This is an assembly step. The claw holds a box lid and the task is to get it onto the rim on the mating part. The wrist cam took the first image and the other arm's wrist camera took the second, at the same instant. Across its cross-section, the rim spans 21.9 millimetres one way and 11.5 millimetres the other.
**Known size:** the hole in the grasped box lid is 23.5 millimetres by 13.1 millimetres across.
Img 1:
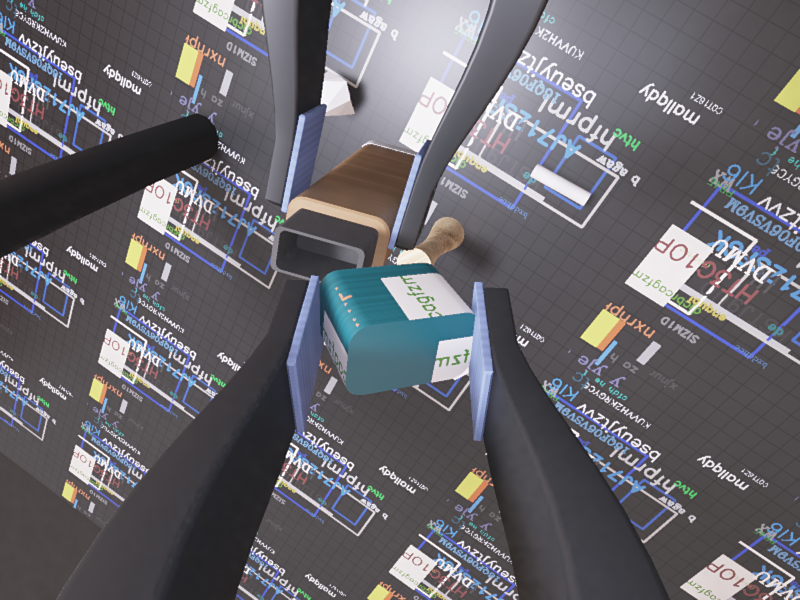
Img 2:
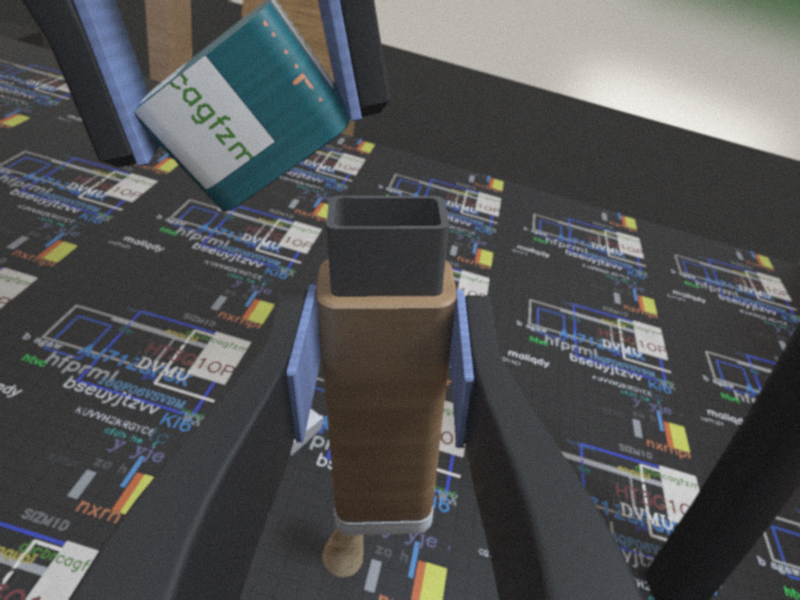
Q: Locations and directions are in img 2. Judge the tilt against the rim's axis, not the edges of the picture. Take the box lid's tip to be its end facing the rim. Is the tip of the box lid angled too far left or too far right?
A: Too far right

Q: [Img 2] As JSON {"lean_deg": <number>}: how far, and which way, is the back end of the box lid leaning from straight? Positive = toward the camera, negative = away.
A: {"lean_deg": -5.1}

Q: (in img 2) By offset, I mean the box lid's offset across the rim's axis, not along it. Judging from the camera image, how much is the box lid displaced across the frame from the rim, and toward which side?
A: 17 mm toward the left
